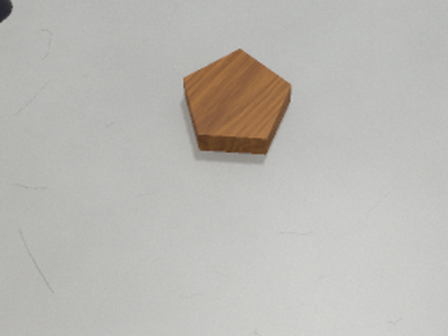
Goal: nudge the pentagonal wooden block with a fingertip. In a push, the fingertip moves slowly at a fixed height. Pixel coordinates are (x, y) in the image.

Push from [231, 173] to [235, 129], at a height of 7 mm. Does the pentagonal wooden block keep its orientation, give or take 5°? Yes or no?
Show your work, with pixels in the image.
In the image, it goes mostly up.
The center of mass is at [236, 104].
The push's line passes through the center of mass.
Pushing up, through the center of mass, slides it with almost no turn.
Answer: Yes
